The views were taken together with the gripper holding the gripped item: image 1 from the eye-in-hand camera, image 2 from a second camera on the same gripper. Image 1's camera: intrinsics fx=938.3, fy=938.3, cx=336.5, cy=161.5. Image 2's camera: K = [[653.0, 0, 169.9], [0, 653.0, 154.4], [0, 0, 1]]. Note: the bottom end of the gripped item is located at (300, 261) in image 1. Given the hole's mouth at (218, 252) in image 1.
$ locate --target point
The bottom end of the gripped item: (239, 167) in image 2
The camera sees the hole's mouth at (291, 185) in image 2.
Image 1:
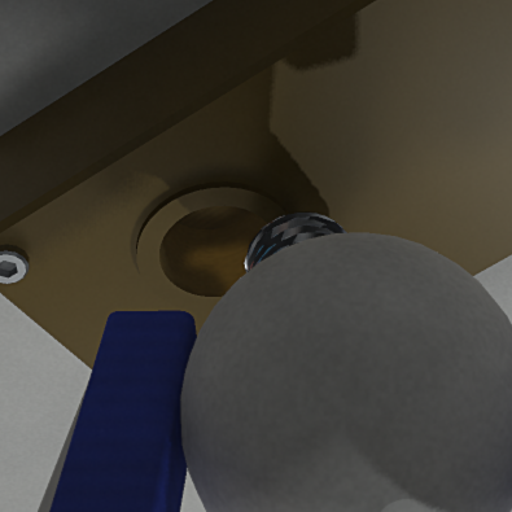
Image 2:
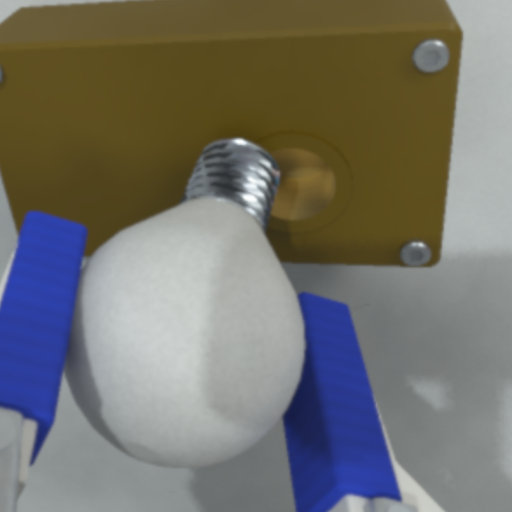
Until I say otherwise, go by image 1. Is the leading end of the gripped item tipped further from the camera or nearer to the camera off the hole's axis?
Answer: further
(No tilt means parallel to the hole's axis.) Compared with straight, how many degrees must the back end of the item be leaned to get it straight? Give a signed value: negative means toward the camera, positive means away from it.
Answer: +15°
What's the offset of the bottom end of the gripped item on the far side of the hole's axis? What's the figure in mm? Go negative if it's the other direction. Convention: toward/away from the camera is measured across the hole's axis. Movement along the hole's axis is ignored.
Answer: 1.8
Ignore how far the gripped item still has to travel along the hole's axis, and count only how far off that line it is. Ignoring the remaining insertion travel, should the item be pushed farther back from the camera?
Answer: No.
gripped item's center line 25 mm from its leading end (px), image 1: (332, 343)
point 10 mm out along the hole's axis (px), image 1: (224, 297)
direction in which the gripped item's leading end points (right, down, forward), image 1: [-0.20, -0.31, 0.93]
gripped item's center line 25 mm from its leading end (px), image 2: (206, 265)
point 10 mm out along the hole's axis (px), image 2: (289, 213)
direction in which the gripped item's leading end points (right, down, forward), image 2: [0.31, -0.67, 0.67]
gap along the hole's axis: 3.5 mm
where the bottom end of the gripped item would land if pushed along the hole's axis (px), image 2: (241, 158)
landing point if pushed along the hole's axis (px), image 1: (296, 246)
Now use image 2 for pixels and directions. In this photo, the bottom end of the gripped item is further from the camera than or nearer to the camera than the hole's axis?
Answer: nearer
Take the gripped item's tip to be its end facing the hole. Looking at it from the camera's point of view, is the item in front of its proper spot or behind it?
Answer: front
